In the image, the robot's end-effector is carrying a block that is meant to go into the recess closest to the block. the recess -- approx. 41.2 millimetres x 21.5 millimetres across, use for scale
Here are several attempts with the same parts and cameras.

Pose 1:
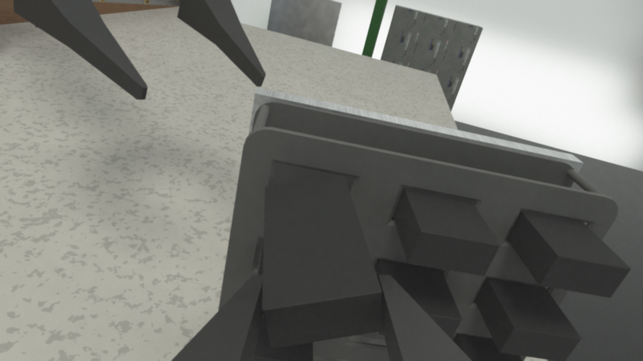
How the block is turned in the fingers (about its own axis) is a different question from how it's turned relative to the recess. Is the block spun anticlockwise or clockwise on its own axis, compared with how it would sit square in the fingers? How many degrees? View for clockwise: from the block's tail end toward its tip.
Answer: 6° anticlockwise
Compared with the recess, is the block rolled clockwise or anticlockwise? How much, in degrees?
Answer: 19° anticlockwise
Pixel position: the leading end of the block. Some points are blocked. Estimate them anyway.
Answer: (307, 197)
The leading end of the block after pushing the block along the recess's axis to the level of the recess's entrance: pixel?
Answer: (307, 186)

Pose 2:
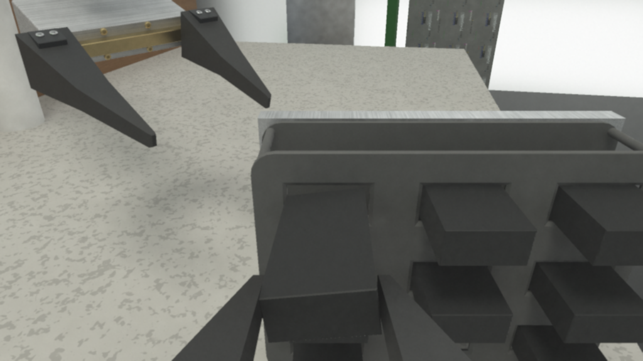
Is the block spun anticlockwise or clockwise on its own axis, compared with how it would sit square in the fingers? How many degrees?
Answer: 8° anticlockwise
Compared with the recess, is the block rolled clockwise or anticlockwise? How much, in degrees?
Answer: 8° anticlockwise
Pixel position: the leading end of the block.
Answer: (327, 208)
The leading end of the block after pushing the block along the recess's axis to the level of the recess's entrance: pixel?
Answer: (327, 206)

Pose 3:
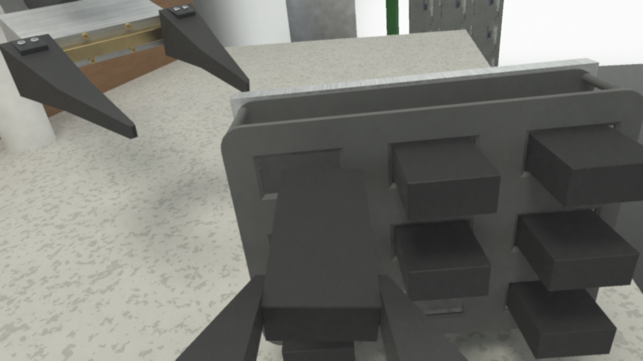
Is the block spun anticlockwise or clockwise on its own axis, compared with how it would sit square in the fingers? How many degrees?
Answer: 0°
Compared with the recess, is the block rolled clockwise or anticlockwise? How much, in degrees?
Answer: 6° clockwise
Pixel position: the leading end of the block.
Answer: (322, 184)
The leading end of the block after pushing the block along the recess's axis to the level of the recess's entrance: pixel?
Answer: (322, 173)

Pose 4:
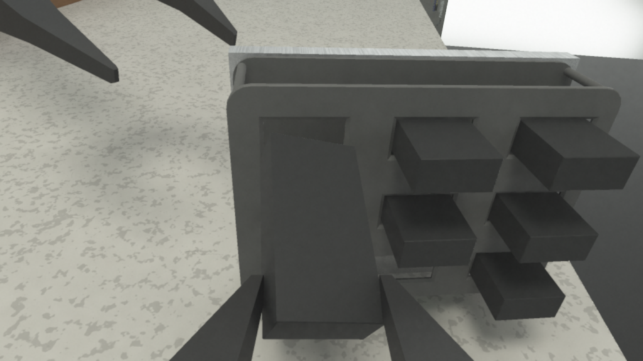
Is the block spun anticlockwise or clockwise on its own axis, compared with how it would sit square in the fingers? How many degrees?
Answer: 20° clockwise
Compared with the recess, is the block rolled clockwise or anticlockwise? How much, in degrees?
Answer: 15° clockwise
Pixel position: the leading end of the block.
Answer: (307, 152)
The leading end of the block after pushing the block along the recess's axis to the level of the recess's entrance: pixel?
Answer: (303, 127)

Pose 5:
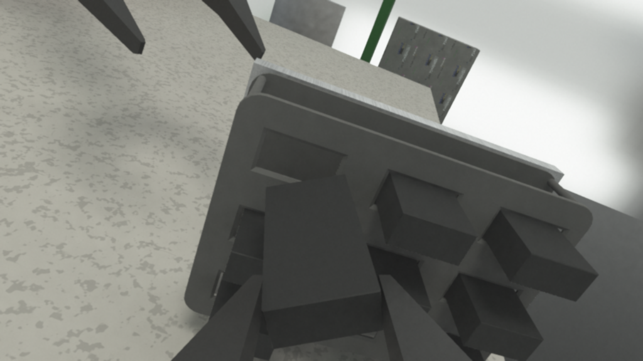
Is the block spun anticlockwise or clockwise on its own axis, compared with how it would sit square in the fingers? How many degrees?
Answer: 8° anticlockwise
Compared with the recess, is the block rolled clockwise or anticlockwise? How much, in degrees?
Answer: 28° anticlockwise
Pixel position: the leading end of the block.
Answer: (308, 196)
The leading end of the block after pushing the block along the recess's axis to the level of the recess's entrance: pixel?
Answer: (309, 180)

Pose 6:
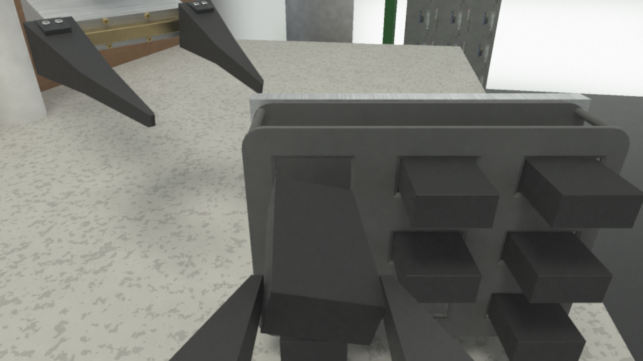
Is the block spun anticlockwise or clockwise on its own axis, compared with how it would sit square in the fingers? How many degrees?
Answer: 14° clockwise
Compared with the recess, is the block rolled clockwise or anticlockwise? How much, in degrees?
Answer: 14° clockwise
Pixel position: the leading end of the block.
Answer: (310, 199)
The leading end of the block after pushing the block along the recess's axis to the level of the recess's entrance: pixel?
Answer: (311, 177)

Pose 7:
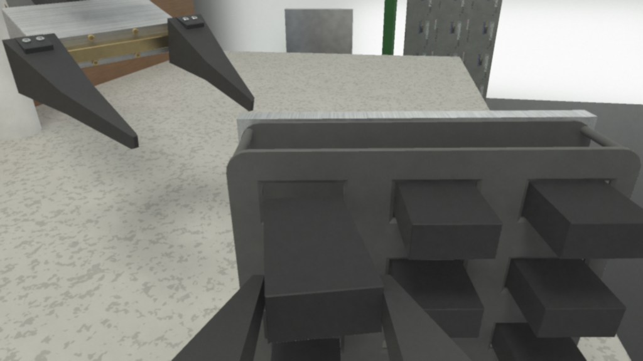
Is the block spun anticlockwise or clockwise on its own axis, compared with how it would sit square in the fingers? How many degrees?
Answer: 0°
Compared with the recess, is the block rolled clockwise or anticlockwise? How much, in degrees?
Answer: 0°
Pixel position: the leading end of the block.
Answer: (302, 213)
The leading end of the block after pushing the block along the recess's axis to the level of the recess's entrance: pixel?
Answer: (303, 207)

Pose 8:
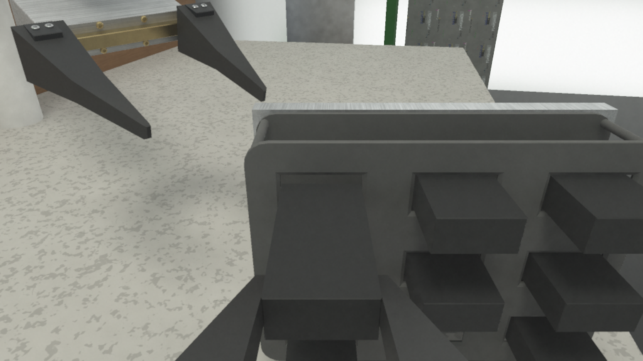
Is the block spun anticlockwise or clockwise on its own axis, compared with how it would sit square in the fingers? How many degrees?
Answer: 0°
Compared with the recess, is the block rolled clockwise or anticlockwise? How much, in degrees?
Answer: 0°
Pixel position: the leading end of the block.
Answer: (321, 200)
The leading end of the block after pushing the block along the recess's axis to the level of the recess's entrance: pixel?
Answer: (321, 195)
